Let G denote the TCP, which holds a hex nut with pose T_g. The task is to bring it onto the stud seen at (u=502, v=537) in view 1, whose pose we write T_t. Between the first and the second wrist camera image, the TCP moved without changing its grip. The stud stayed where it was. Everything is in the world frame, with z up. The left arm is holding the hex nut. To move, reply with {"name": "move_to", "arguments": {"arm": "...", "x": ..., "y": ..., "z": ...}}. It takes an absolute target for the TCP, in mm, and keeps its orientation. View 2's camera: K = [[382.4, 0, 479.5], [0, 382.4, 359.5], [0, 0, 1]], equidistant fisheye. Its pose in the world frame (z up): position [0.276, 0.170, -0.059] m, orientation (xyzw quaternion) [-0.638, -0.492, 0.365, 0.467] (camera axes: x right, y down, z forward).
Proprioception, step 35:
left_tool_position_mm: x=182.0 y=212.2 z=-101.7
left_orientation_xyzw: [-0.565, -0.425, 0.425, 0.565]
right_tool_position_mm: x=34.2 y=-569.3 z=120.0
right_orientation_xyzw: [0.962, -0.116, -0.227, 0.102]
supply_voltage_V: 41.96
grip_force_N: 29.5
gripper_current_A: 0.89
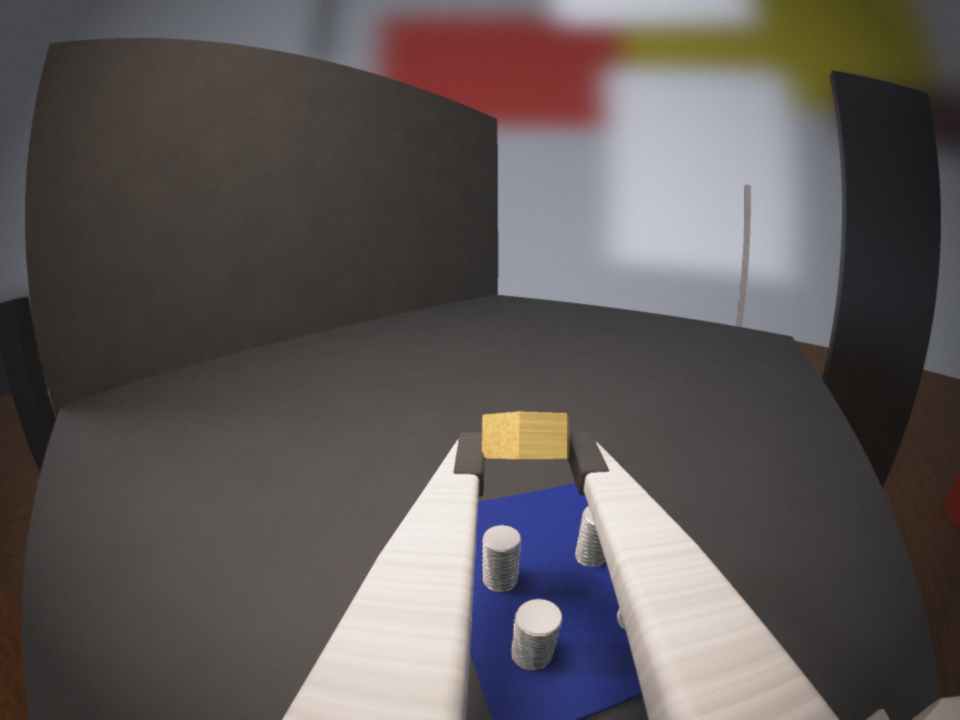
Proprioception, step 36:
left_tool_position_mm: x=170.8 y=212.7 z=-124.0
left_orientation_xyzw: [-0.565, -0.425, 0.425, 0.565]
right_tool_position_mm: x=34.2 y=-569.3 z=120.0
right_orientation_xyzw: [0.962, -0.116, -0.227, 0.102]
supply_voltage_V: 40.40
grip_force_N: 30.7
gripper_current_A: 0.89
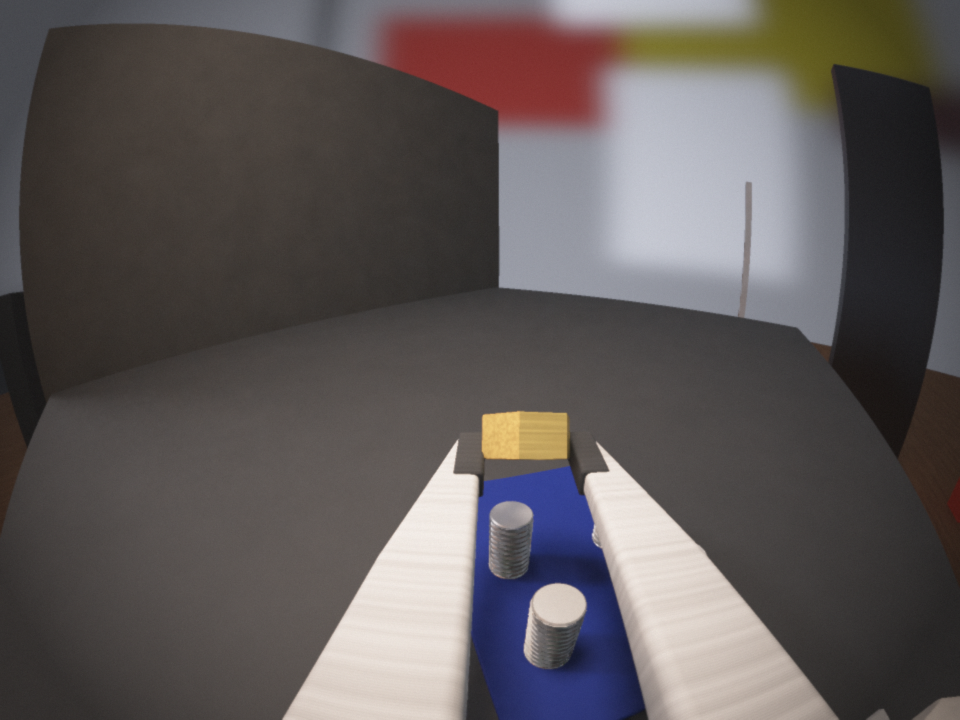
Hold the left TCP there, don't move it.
{"name": "move_to", "arguments": {"arm": "left", "x": 170.8, "y": 212.7, "z": -124.0}}
